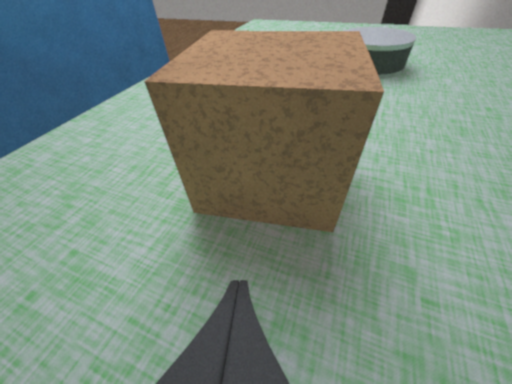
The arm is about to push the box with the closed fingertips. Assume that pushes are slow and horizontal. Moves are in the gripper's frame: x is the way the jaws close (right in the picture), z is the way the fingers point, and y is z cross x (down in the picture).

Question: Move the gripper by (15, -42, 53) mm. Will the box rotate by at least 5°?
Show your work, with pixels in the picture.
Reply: The push goes from (239, 283) to (266, 174).
In the picture, it goes mostly up.
The center of mass is at (270, 128). Projected to the push's height, it's at (270, 162).
The push's line passes through the center of mass.
Pushing up, through the center of mass, slides it with almost no turn.
Answer: No.

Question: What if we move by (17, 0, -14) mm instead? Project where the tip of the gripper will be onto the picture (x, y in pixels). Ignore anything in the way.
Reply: (283, 302)

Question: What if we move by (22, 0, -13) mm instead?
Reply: (295, 300)

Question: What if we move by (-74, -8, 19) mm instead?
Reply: (95, 252)

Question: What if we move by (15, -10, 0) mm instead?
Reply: (275, 259)

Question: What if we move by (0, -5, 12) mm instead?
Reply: (240, 259)
